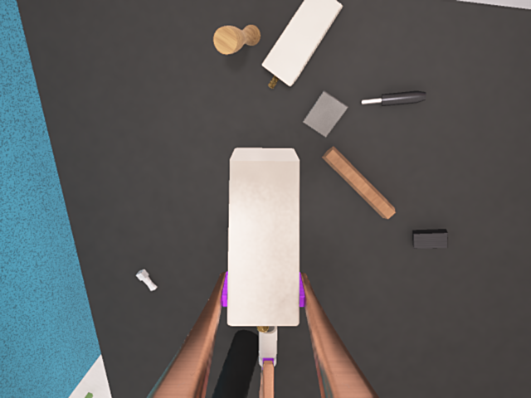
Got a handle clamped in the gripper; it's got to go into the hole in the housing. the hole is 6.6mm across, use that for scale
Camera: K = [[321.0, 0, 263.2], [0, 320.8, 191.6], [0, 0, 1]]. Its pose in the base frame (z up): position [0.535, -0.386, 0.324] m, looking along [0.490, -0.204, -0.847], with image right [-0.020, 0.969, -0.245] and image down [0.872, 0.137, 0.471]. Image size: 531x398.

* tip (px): x=262, y=328
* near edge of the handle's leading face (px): x=262, y=332
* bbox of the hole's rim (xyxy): [261, 322, 274, 331]
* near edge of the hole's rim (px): x=268, y=332
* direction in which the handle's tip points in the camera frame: [-0.01, 0.95, 0.31]
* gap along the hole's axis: 1.4 mm
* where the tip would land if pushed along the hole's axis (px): x=262, y=330

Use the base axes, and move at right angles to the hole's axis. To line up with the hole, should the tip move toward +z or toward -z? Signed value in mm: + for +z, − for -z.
-3.0

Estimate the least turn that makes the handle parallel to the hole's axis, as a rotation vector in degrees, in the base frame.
[0, 0, 0]

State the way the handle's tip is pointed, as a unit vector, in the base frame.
[0.98, 0.06, 0.19]

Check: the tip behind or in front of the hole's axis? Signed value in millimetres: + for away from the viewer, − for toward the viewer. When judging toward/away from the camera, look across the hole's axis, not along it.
-2.5

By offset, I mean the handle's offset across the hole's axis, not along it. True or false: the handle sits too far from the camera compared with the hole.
False
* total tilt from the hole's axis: 0°
